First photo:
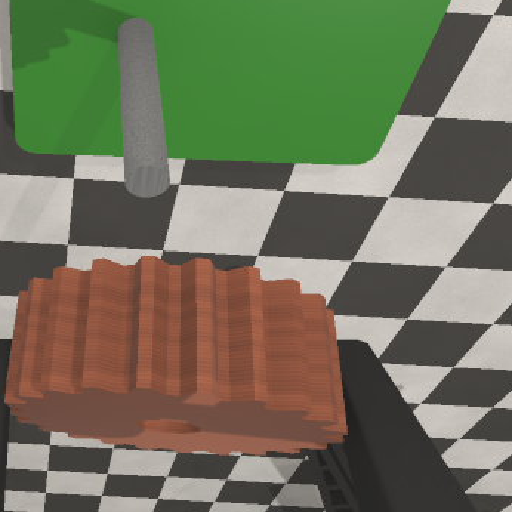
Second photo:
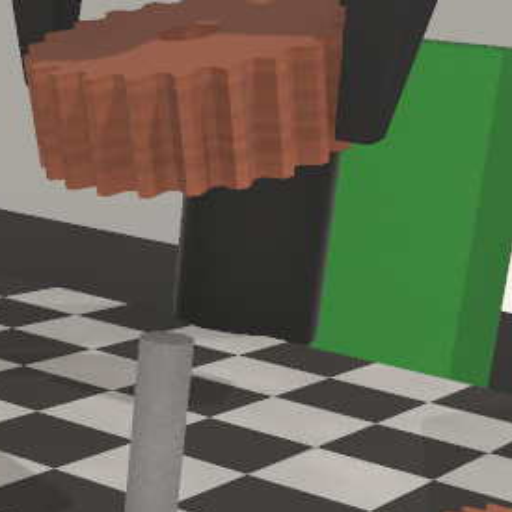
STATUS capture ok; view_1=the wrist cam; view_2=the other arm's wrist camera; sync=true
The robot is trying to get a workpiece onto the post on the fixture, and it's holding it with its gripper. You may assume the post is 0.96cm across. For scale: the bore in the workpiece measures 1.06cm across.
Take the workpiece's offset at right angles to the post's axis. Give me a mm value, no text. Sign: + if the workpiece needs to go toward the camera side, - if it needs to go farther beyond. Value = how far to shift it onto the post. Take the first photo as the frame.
-0.9

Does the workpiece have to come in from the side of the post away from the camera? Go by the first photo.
No

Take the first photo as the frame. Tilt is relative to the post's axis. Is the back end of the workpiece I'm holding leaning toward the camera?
No.

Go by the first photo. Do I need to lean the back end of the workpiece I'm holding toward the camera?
Yes.

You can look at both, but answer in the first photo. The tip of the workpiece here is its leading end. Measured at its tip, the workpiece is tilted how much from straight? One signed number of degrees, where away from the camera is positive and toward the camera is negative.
-14°

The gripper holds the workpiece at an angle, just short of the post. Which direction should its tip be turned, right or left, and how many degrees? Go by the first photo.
Left, 6 degrees

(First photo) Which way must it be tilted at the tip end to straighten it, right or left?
left

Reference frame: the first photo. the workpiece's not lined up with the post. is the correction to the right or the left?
to the left
